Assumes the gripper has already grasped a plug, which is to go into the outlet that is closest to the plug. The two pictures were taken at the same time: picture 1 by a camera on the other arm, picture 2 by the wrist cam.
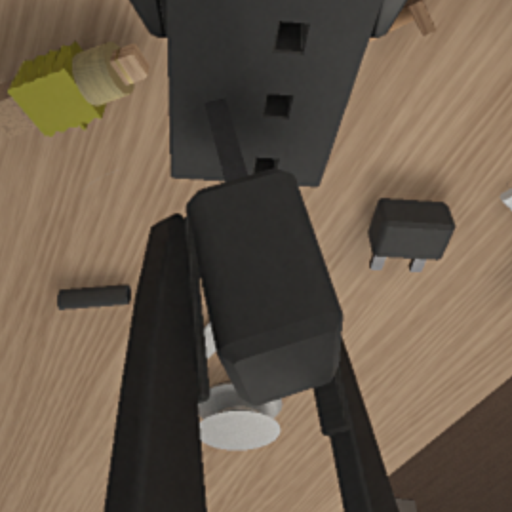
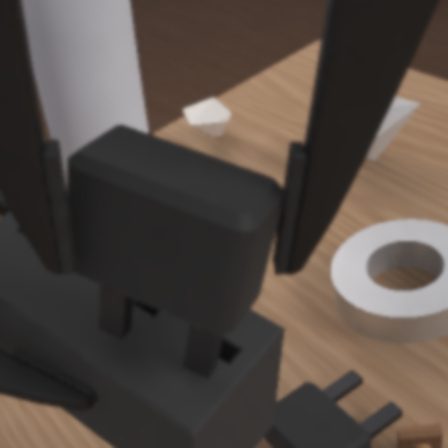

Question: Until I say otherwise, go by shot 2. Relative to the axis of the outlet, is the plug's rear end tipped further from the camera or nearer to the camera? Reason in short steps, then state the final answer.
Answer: Leading end at (156, 349)
30 mm back along its center line: (168, 240)
If it were straight, that would be at (140, 263)
The difference has a component of 23.1 px further from the camera
At about 3.93 px/mm, that's 23.1 / 3.93 = 5.9 mm
Its rear end leans asin(5.9 / 30) = 11° that way, so its leading end points nearer to the camera
Final answer: Further
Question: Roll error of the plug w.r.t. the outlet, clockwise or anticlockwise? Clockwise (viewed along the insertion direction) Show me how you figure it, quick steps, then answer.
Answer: Across its leading end, its midline runs from (103, 325) to (212, 375)
Matched to the outlet, that would run from (110, 319) to (205, 382)
So it's rolled about 11° anticlockwise
Final answer: Anticlockwise
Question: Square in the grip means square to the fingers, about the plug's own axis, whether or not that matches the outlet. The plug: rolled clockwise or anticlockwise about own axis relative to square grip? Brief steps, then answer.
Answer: Across its leading end, its midline runs from (103, 325) to (212, 375)
Square in the fingers, that would run from (93, 345) to (218, 354)
So it's rolled about 28° clockwise
Final answer: Clockwise
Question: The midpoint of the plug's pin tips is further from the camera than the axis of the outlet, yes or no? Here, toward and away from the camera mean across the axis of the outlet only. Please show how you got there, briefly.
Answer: Shot 2: leading end at (156, 349), outlet at (184, 325)
Shot 1: leading end at (223, 139), outlet at (270, 139)
Let g be the gap along the axis, d the offset away from shot 2's camera, and s the offset to the right in shot 2
s ≈ -7.3 mm
In shot 2 it looks -4.8 mm out along the axis: 0.58 g + 0.82 d + 0.03 s = -4.8
In shot 1 it looks 0.1 mm out along the axis: 0.82 g - 0.36 d + 0.44 s = 0.1
Solving: g = 1.2 mm, d = -6.4 mm
Final answer: No
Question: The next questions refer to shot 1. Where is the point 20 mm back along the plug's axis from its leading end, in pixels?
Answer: (248, 227)
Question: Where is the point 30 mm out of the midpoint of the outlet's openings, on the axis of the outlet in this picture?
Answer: (270, 280)
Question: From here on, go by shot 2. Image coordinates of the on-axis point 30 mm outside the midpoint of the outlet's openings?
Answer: (175, 237)
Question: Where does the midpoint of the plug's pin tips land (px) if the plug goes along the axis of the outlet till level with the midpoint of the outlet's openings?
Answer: (156, 352)
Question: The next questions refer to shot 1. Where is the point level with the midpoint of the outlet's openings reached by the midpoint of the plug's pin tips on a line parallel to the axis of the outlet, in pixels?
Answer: (224, 134)
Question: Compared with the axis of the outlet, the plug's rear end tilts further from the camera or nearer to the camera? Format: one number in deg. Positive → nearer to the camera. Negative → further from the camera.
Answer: -1
